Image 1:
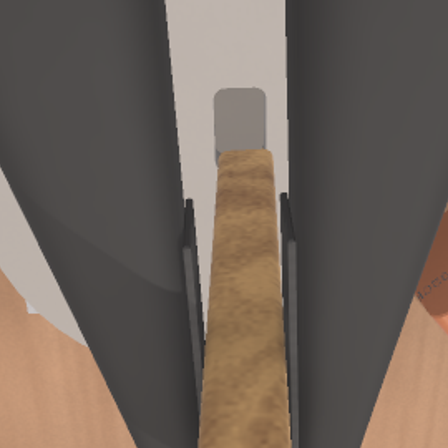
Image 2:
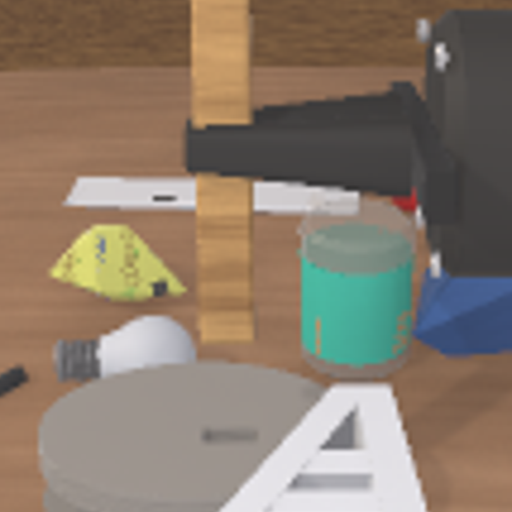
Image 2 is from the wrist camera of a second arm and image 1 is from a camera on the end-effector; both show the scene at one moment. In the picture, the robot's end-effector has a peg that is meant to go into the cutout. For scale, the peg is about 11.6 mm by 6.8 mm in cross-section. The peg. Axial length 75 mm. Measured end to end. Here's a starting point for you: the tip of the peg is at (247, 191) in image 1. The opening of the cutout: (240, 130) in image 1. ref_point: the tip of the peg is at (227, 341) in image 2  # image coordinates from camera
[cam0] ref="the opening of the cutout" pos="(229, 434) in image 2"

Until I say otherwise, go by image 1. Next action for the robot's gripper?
Roll the peg 2° clockwise, as seen from its rear end. Then slide it straight in.
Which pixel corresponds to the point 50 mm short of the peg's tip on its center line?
(247, 438)
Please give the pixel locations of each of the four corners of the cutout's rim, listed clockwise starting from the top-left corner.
(212, 88), (266, 87), (266, 170), (215, 171)
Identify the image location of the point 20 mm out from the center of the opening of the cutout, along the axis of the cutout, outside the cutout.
(244, 184)
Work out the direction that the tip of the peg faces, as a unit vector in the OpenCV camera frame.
[0.03, -0.59, 0.81]
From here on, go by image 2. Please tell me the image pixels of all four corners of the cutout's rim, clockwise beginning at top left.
(203, 427), (259, 427), (257, 442), (200, 441)
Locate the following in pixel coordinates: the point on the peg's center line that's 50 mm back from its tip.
(222, 110)
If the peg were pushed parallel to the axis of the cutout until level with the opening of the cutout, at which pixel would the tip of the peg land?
(229, 435)
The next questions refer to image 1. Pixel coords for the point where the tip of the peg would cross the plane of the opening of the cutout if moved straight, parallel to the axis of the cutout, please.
(242, 130)
